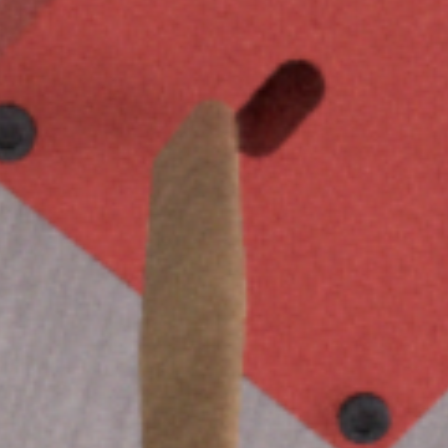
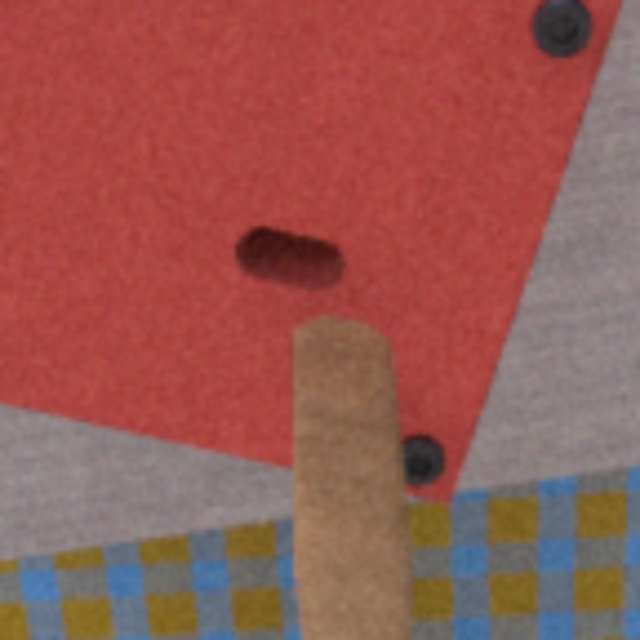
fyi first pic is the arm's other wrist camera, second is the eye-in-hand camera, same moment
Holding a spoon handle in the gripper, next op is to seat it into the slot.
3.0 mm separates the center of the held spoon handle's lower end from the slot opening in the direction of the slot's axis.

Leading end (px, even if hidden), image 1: [194, 134]
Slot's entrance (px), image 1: [277, 109]
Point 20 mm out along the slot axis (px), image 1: [285, 169]
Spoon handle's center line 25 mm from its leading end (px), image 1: [193, 217]
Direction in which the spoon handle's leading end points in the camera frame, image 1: [0.00, -0.46, 0.89]
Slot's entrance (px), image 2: [290, 259]
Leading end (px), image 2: [340, 330]
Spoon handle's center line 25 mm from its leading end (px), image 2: [346, 439]
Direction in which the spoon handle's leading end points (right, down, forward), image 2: [0.00, -0.59, 0.81]
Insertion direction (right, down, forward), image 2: [0.01, -0.59, 0.81]
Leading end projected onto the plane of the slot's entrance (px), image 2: [340, 319]
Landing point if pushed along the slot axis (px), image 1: [194, 125]
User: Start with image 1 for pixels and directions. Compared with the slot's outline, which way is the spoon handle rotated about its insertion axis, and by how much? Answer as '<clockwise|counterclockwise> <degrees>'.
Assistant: counterclockwise 4
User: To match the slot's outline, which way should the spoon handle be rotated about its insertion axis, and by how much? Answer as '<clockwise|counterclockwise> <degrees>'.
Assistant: clockwise 4
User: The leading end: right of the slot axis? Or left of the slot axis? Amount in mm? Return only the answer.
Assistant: 8.9 mm left
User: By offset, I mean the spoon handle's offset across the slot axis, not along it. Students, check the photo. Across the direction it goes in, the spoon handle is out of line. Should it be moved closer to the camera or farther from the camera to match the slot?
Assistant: Closer
